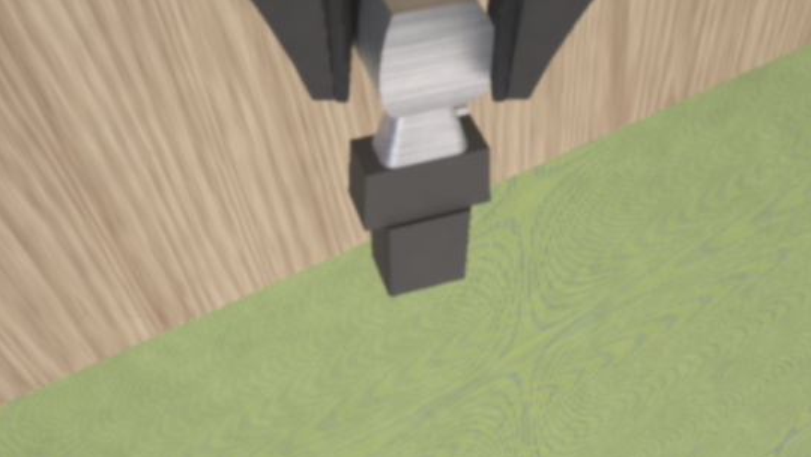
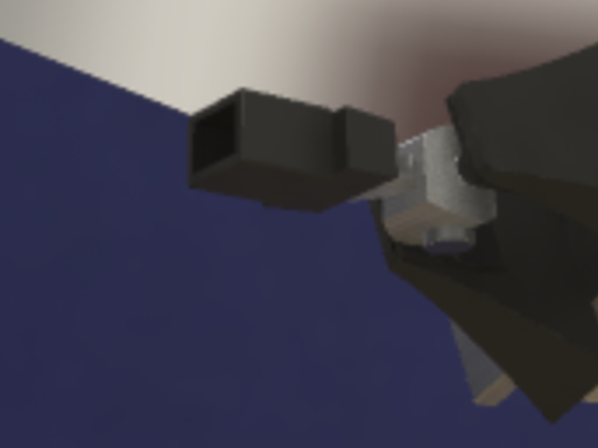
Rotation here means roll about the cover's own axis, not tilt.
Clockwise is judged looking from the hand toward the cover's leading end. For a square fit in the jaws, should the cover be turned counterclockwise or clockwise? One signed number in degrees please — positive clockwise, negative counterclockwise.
18
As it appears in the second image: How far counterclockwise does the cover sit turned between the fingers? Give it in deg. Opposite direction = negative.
-18
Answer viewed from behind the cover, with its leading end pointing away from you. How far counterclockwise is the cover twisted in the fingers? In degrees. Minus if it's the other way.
18
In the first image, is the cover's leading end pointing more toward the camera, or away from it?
Away
